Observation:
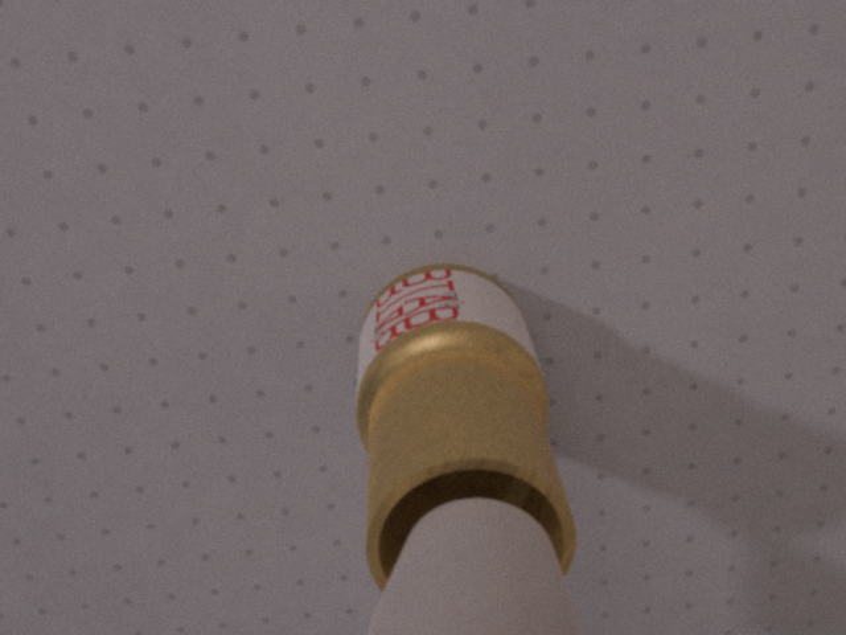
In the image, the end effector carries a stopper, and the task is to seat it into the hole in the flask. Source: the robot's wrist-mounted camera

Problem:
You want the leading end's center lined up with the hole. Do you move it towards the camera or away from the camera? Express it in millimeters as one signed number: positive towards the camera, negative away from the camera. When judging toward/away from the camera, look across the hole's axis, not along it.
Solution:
-2
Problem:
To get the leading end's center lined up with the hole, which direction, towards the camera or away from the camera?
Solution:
away
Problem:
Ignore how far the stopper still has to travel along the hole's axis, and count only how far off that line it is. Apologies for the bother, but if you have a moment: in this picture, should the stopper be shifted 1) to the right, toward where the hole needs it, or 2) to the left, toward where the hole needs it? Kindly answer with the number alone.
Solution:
2
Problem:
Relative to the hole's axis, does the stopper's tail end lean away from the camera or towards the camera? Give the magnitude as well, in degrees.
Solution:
1.9 deg towards
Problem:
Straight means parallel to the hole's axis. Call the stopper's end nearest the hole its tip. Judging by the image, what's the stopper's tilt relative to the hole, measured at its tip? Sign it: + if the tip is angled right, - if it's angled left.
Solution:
7.0°
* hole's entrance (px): [471, 547]
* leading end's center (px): [479, 561]
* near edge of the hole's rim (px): [460, 470]
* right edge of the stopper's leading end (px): [554, 557]
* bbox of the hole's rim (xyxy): [378, 469, 563, 618]
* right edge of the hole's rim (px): [563, 534]
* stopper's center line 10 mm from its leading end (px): [477, 611]
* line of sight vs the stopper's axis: 38.8 deg
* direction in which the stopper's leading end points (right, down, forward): [0.09, -0.40, 0.91]
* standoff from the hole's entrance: 5 mm
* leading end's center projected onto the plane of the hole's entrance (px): [475, 536]
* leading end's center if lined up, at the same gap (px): [474, 572]
